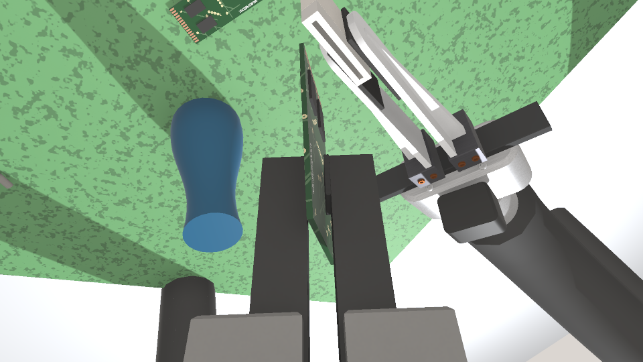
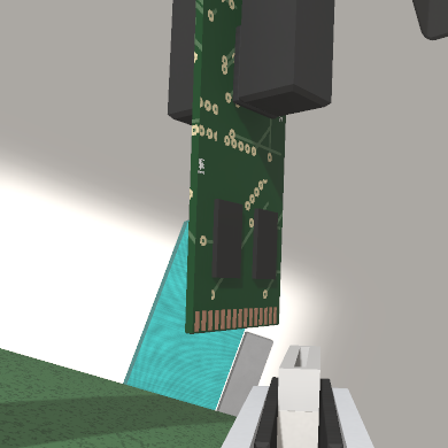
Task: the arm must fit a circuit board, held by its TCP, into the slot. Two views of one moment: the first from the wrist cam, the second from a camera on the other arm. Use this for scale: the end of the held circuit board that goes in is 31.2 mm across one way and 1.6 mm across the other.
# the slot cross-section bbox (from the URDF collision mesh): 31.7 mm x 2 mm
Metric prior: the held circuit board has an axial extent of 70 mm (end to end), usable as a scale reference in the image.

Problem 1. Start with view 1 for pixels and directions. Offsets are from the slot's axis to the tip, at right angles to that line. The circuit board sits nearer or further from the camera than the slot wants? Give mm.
Further, 6.2 mm.
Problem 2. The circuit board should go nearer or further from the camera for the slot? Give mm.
Nearer, 6.2 mm.
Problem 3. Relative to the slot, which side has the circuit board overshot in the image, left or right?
Left
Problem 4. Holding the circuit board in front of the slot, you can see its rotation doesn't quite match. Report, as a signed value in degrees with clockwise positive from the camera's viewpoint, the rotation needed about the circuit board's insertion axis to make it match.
-25 degrees
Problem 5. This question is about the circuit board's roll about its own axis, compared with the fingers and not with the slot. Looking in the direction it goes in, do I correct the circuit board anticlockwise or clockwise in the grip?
clockwise
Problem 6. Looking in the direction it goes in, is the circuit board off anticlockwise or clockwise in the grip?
anticlockwise
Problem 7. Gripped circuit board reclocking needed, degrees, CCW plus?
-11°
